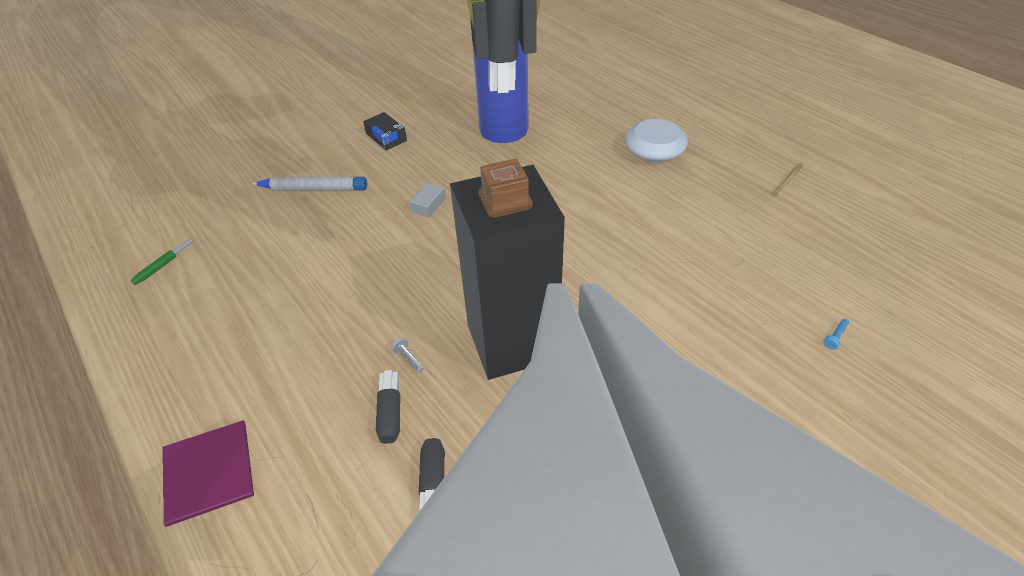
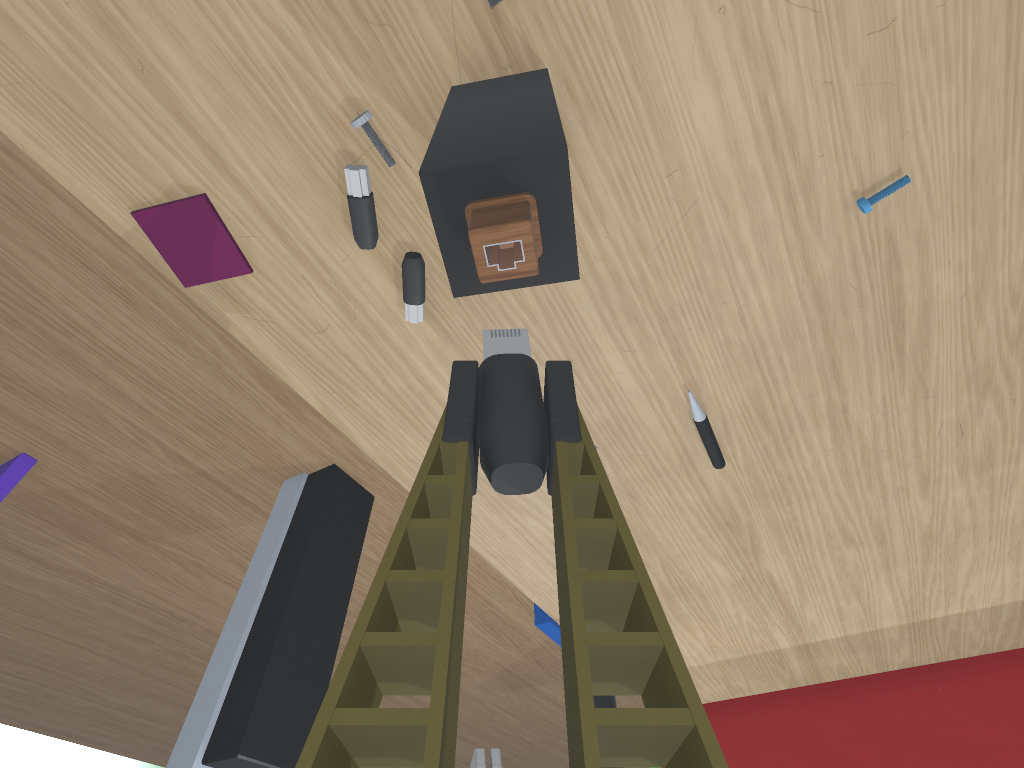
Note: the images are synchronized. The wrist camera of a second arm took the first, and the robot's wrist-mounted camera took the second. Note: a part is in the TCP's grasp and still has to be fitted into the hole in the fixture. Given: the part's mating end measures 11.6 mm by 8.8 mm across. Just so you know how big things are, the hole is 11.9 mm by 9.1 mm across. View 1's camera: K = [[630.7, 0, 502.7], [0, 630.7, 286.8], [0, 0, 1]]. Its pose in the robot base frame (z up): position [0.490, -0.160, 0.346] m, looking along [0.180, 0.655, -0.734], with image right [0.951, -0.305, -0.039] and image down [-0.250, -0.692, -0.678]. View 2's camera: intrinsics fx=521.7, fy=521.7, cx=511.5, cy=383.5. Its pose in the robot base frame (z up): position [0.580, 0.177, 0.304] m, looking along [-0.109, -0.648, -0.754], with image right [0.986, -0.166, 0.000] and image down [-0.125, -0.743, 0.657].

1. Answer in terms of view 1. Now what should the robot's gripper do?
Swing the part's rear end 3 deg left and 2 deg to the near side, pivoting on its tip. Turn it 10 deg counterclockwise, as seen from its rear end. Move the part 0.7 mm left and 0.5 mm to the near side. Then guide it straight in.

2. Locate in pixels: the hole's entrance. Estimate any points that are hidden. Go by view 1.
[504, 172]

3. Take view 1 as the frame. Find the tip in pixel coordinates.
[501, 87]

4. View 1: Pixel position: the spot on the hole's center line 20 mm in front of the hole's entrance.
[502, 140]

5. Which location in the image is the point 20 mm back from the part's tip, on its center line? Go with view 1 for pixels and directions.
[502, 45]

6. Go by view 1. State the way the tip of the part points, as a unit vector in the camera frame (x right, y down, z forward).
[-0.01, 0.71, 0.71]

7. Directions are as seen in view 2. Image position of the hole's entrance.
[504, 253]

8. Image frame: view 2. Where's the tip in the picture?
[505, 339]

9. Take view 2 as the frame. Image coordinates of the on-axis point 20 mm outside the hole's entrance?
[503, 284]

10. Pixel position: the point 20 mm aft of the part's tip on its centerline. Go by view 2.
[509, 387]

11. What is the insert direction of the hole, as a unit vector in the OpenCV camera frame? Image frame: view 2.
[0.00, -0.66, 0.75]

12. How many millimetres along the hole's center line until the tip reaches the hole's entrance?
48.6 mm

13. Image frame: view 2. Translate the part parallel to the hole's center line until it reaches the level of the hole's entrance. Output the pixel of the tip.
[506, 252]

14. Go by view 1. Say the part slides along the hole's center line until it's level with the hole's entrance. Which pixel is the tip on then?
[505, 172]

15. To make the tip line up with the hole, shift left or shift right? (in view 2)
left

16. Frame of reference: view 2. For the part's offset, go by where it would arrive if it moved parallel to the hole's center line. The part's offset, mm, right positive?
0.8 mm

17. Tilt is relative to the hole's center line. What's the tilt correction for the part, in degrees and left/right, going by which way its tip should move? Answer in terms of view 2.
3° right

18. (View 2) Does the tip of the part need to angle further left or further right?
Further right
